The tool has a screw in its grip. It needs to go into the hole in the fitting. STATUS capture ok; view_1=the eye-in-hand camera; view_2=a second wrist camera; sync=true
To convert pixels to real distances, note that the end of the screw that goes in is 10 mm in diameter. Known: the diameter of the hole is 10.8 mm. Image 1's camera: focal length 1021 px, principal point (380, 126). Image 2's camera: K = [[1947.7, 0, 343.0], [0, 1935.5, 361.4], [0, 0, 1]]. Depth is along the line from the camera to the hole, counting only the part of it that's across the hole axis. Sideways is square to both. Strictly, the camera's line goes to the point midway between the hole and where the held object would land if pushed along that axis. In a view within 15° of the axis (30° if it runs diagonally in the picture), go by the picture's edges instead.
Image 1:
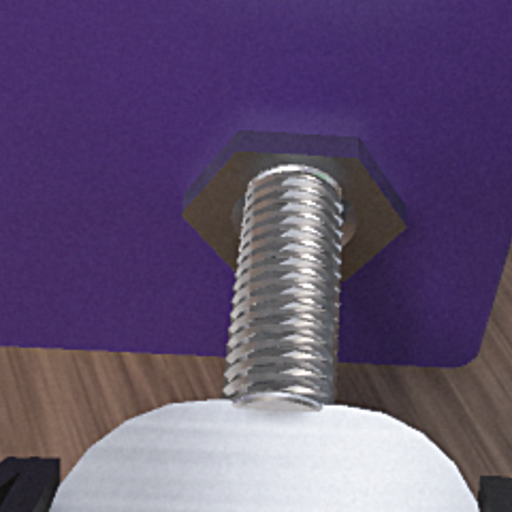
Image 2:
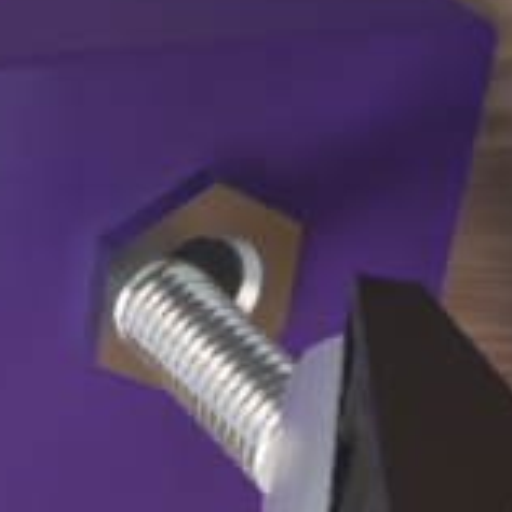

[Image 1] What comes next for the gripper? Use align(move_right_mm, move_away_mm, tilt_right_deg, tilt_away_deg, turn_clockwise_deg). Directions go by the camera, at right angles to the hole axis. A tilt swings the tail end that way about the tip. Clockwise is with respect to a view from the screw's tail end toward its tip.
align(0.2, 4.4, 0, 0, 0)
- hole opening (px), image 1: (294, 221)
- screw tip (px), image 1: (294, 194)
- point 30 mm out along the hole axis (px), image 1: (273, 498)
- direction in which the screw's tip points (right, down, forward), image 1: [0.00, -0.71, 0.70]
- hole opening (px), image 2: (201, 294)
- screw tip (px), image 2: (160, 302)
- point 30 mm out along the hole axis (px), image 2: (376, 468)
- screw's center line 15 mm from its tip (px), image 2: (241, 386)
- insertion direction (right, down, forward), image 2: [-0.54, -0.51, 0.67]
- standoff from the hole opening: 0.1 mm
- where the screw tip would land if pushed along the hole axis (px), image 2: (159, 301)
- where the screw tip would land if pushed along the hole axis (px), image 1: (294, 193)

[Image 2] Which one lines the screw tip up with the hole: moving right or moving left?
right

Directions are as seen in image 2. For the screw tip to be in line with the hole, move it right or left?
right
